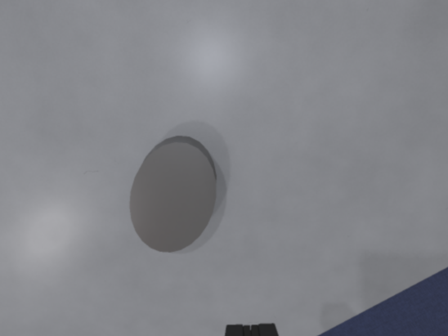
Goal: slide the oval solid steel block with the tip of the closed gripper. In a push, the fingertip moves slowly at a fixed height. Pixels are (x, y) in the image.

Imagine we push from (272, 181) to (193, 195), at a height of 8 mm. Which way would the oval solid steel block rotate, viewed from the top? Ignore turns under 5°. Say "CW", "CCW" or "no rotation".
no rotation
